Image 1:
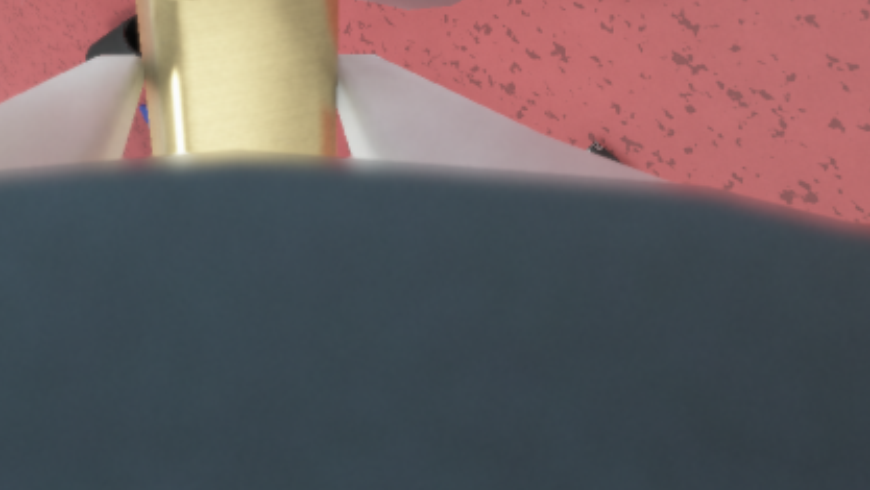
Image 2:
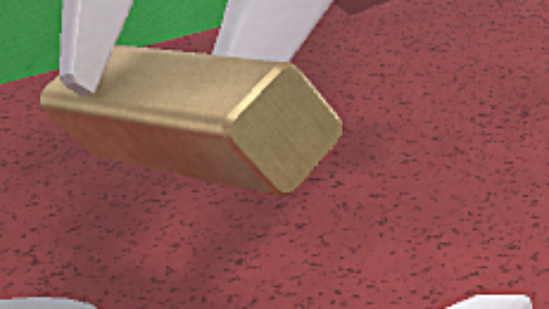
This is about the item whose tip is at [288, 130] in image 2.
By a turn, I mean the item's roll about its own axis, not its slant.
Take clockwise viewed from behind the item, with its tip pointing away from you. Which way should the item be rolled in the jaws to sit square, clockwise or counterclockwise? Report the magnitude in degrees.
Clockwise, 14 degrees
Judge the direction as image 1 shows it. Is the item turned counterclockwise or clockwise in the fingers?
Counterclockwise
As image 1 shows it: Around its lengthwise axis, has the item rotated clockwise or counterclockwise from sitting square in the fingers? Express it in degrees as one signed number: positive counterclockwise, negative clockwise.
14
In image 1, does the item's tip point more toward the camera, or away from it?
Away
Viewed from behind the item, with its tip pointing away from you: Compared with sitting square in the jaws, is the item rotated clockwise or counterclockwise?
Counterclockwise
